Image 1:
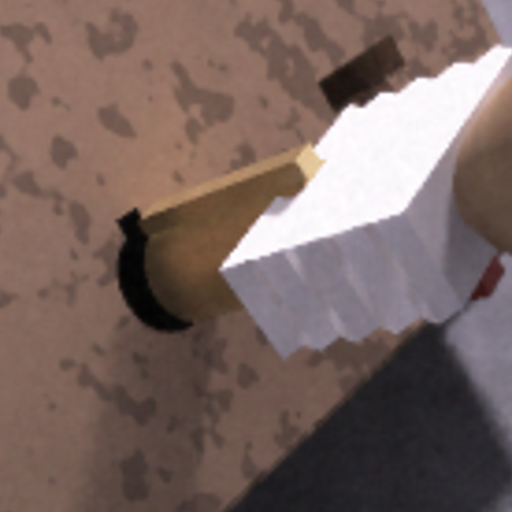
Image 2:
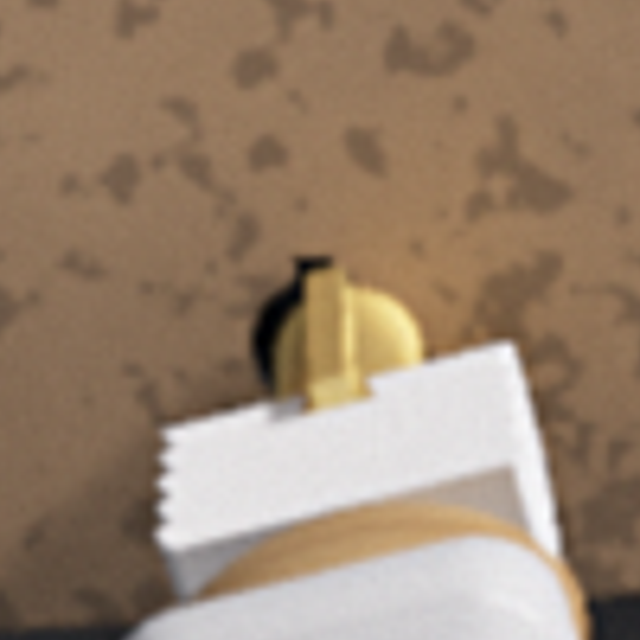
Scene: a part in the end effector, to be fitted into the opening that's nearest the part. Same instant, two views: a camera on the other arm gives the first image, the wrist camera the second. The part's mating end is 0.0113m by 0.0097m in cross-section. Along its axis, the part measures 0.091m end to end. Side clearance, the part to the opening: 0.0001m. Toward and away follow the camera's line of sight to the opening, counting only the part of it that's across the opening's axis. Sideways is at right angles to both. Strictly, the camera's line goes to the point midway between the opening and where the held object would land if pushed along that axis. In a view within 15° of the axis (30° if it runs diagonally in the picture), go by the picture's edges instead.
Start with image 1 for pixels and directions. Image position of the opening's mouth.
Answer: (164, 277)

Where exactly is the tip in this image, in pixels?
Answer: (184, 269)

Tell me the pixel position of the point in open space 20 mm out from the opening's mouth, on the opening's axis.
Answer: (313, 218)

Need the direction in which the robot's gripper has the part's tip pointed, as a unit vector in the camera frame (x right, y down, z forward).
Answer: [-0.68, 0.15, 0.72]

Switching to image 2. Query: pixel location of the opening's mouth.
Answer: (321, 345)

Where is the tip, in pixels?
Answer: (348, 351)

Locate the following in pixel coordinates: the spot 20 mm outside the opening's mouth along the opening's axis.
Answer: (298, 450)

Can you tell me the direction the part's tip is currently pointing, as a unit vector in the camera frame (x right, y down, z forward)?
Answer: [-0.08, -0.44, 0.90]

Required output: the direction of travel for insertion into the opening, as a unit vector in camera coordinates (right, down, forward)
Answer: [0.00, -0.38, 0.92]

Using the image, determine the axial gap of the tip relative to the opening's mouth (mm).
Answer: 0.6 mm

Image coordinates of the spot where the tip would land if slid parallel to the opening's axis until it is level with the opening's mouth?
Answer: (349, 348)

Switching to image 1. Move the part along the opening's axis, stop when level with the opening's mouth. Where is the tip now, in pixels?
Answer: (180, 271)

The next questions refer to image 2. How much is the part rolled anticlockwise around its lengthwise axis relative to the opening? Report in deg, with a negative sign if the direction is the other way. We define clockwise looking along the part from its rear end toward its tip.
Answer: 10

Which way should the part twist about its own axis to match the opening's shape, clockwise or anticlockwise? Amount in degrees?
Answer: clockwise, 10°

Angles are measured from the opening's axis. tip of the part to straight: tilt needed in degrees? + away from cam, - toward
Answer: +2°

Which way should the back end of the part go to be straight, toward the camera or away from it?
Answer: Toward the camera, by 2°.

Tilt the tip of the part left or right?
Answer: Right

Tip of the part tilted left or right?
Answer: Left

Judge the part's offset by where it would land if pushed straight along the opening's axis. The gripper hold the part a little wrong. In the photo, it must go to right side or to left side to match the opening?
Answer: Left side

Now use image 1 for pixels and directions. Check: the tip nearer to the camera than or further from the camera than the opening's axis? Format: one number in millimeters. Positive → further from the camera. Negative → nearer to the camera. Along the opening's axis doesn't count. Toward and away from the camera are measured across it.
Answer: 2.0

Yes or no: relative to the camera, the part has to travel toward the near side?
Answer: Yes

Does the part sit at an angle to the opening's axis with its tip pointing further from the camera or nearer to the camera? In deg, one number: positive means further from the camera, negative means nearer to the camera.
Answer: -5

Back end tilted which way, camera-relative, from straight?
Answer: Away from the camera.
